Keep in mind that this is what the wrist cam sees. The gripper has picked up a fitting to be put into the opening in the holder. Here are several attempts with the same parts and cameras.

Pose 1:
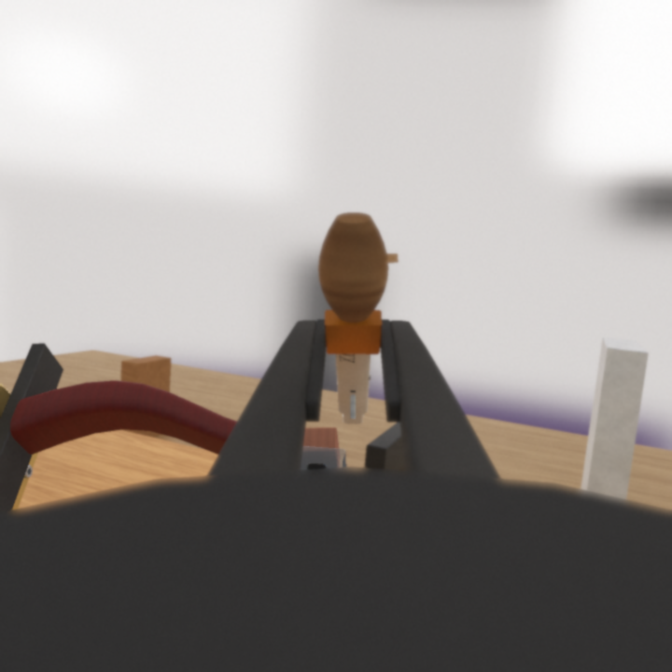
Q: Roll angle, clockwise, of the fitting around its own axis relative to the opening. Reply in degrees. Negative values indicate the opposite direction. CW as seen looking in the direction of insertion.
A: 0
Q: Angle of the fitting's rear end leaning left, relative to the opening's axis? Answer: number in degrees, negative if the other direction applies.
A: 7
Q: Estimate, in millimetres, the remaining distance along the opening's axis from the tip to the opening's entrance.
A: 30.0 mm

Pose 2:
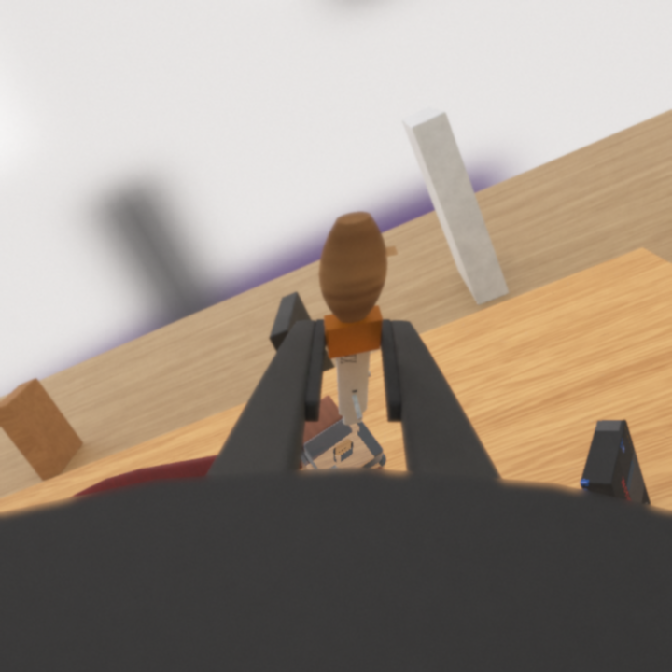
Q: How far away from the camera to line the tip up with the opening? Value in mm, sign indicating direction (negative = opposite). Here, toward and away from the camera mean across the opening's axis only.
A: -4.3
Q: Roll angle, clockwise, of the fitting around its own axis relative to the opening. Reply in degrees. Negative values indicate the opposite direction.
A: 22
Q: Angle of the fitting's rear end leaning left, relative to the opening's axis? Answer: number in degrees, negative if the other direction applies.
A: 1
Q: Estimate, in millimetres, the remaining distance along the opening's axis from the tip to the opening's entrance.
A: 10.2 mm

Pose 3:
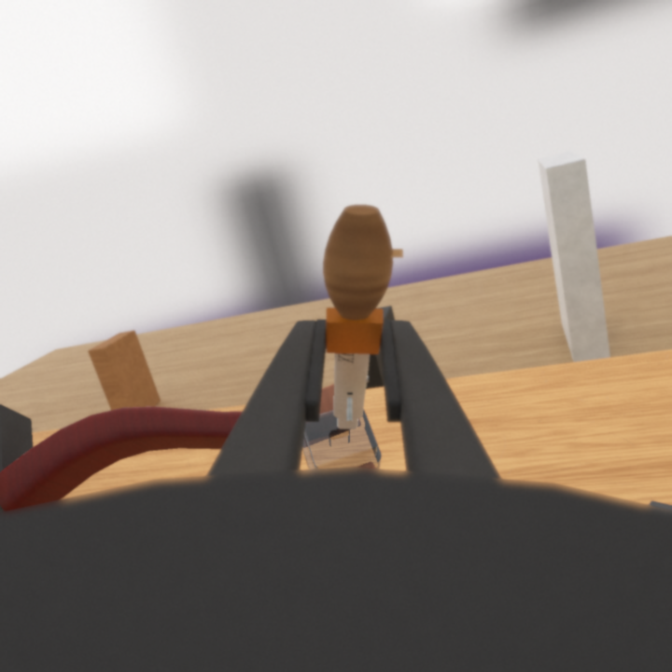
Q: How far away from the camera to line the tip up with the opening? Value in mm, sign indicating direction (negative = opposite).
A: 1.2
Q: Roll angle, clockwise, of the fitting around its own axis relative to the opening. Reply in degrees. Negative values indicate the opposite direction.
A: 19
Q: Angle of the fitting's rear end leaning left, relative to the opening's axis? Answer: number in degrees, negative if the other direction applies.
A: -2
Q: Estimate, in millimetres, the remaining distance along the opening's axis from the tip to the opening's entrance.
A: 8.5 mm

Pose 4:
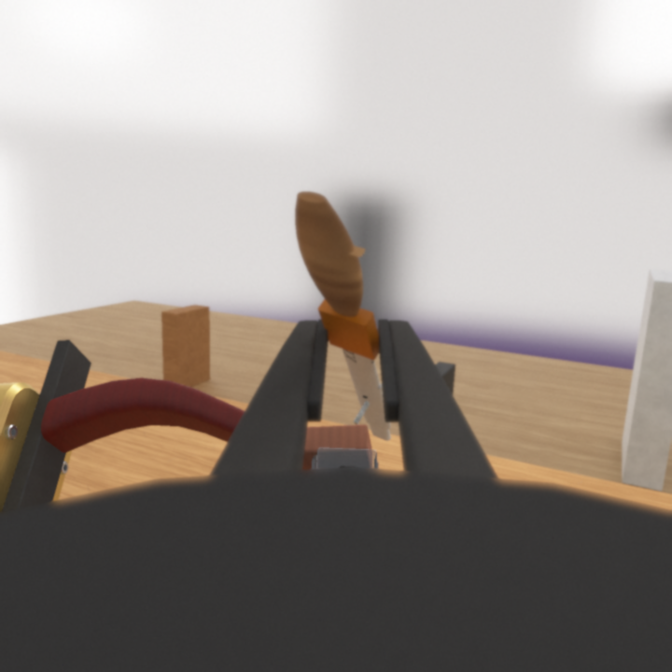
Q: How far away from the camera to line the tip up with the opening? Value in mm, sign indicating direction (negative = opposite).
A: -2.6
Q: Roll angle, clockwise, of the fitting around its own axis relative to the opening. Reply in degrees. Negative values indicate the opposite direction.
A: 29
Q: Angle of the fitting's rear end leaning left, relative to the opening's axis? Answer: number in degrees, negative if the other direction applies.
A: 15
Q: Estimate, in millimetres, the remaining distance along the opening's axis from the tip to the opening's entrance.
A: 25.7 mm

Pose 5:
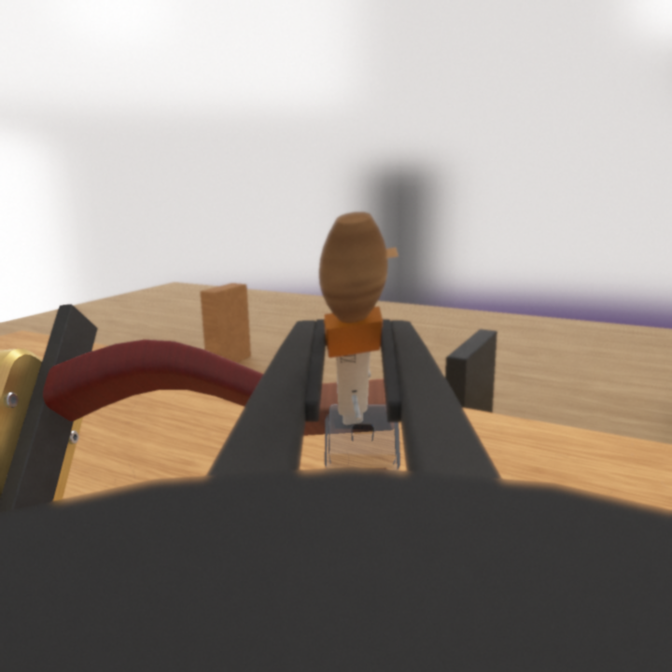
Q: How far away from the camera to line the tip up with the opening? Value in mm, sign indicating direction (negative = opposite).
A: -2.0
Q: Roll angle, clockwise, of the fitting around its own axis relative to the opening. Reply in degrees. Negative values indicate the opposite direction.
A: -10
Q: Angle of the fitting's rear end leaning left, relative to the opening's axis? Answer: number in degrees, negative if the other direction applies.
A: 0
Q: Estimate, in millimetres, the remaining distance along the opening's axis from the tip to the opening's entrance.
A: 0.9 mm

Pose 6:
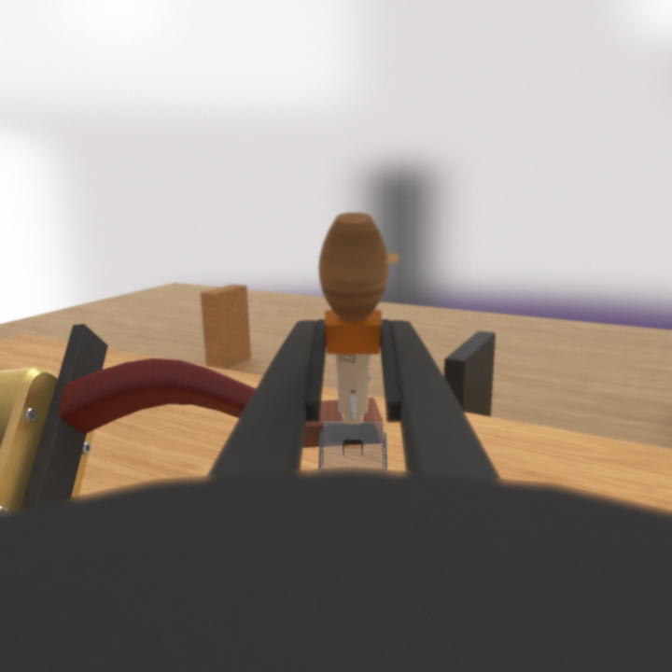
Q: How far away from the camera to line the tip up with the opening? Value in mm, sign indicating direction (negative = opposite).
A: 0.0
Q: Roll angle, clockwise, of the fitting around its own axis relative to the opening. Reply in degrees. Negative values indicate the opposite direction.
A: 0
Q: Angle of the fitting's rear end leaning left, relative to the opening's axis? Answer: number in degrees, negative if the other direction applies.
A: 0
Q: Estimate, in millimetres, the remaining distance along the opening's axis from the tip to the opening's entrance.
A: 18.5 mm

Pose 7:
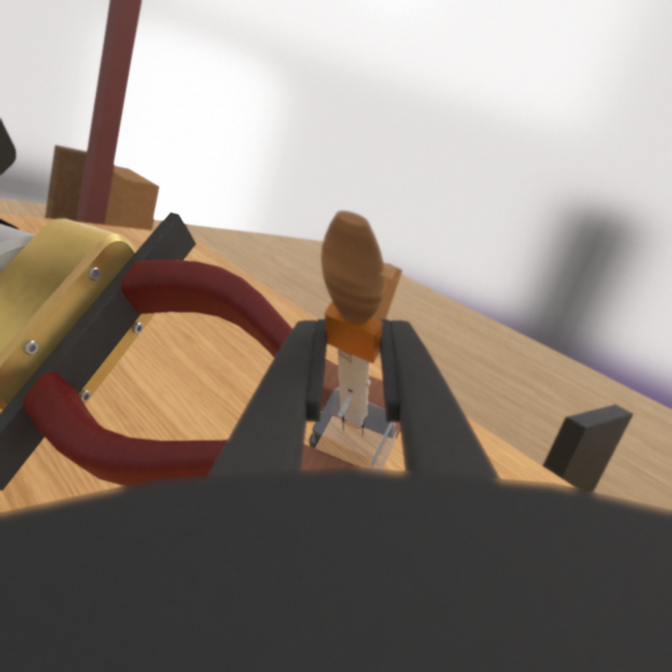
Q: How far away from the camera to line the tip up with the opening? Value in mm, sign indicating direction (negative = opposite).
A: -0.3
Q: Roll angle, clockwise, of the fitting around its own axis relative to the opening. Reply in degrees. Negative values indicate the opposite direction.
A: 0
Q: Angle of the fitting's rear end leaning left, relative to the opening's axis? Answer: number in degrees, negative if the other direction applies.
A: 0
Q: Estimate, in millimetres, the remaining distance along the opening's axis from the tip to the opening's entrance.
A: 0.2 mm

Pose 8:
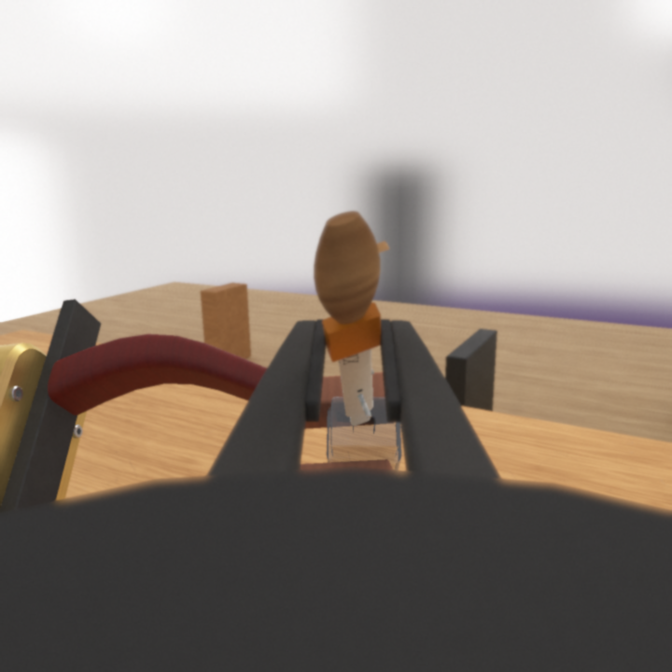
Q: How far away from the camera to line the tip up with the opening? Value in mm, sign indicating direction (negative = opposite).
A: 0.5
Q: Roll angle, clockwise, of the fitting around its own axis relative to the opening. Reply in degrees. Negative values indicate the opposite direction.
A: -21
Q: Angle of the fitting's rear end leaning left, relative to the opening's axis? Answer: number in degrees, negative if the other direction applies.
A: 3
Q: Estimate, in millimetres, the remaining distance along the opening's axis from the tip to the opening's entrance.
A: 1.7 mm
